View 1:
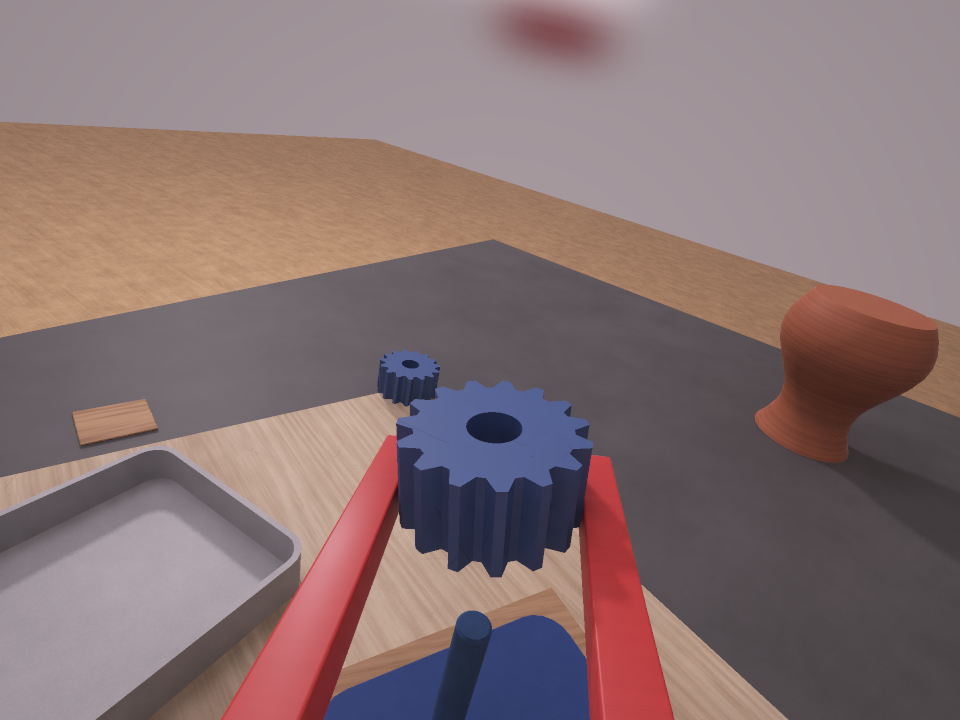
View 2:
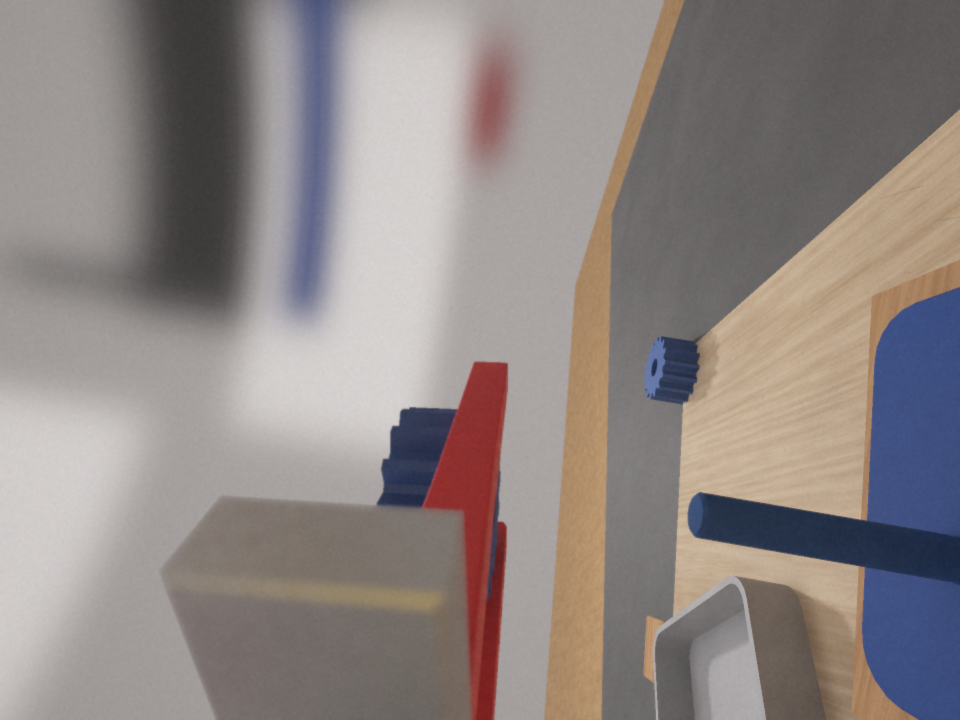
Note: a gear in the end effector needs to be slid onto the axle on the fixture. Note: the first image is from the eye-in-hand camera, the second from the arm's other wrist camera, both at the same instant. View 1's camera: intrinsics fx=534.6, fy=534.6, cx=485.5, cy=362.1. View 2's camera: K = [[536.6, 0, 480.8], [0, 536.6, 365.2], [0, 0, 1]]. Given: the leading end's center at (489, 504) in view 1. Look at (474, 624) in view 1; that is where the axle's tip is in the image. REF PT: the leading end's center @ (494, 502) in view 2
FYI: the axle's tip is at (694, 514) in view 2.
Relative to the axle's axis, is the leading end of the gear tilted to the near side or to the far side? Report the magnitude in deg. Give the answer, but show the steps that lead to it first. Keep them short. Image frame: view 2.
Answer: If it were straight, the gear would be seen about 88° from end-on
It's seen about 94° from end-on
Its back end leans 94 - 88 = 6° to the far side, so its leading end points to the near side
Final answer: Near side, 6°
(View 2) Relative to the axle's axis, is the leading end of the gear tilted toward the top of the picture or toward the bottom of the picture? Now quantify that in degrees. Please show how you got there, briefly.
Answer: Leading end at (494, 502)
10 mm back along its center line: (445, 499)
If it were straight, that would be at (445, 493)
The difference has a component of 5.5 px toward the bottom of the picture
At about 5.02 px/mm, that's 5.5 / 5.02 = 1.1 mm
Its back end leans asin(1.1 / 10) = 6° that way, so its leading end points toward the top of the picture
Final answer: Up, 6°
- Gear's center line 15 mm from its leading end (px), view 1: (493, 444)
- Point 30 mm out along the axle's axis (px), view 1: (499, 537)
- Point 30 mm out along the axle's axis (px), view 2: (548, 488)
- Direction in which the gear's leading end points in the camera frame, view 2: [0.99, 0.03, -0.11]
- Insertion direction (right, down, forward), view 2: [0.99, 0.16, -0.03]
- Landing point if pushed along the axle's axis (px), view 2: (691, 536)
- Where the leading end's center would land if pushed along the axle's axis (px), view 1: (457, 628)
